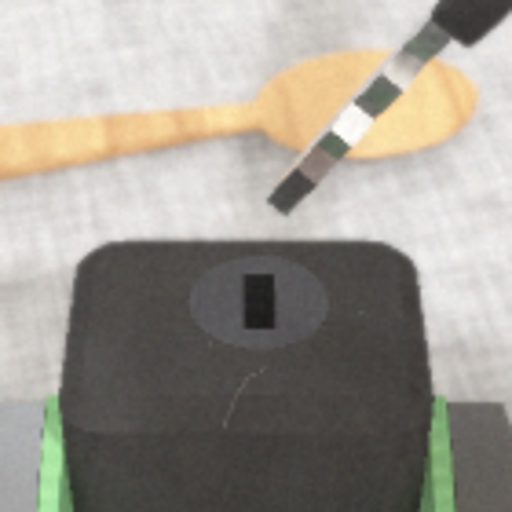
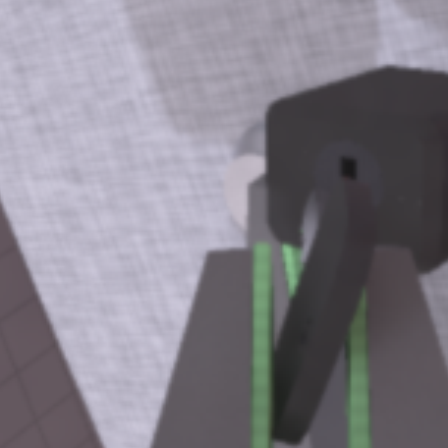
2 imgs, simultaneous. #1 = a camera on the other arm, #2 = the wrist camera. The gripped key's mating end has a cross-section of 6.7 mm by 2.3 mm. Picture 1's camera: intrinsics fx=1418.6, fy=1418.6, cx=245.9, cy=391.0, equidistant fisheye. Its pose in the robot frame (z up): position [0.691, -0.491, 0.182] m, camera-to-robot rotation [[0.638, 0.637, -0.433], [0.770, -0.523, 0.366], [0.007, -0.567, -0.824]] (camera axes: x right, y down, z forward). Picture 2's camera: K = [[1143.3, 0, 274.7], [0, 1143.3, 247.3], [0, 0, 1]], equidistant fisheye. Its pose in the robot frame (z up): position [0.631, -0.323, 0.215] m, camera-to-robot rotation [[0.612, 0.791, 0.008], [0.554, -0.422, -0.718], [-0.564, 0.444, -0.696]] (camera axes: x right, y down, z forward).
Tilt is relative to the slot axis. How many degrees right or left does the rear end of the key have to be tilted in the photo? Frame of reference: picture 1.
34° left.
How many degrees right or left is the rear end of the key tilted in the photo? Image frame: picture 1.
34° right.
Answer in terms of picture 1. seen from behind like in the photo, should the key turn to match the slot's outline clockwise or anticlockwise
anticlockwise
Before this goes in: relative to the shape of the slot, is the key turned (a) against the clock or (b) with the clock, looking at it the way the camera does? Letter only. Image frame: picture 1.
b
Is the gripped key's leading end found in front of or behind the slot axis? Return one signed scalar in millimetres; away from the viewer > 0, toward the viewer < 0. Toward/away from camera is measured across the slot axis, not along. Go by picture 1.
-0.5
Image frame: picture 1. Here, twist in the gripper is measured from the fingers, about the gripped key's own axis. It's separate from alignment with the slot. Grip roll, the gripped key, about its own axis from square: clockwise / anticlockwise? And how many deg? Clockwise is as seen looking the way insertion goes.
20 deg clockwise
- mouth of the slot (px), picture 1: [259, 301]
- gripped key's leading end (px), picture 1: [278, 203]
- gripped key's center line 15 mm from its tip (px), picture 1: [386, 83]
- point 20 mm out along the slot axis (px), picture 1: [260, 119]
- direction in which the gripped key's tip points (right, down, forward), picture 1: [-0.56, 0.57, 0.60]
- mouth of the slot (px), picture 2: [348, 180]
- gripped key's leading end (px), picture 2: [315, 204]
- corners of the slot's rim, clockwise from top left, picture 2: [340, 156], [356, 158], [356, 204], [340, 201]
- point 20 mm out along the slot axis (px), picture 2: [273, 214]
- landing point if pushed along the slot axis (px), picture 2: [357, 184]
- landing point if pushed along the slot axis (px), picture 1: [276, 305]
